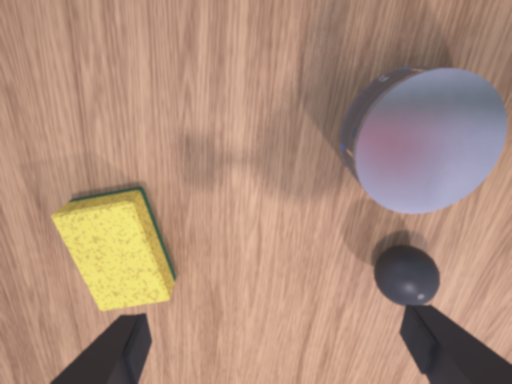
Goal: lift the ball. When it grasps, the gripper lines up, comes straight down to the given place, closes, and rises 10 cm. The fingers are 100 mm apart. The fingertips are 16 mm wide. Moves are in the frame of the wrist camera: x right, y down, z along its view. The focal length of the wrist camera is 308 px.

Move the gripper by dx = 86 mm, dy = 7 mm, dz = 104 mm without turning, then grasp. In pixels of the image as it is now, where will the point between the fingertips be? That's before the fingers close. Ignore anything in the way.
[384, 272]

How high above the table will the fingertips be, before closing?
24 mm

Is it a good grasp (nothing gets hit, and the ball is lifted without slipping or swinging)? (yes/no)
yes

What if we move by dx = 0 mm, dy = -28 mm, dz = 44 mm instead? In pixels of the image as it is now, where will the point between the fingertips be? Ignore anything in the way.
[270, 236]

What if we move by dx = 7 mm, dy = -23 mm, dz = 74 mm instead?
[279, 238]

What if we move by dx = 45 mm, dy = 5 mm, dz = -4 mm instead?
[393, 340]
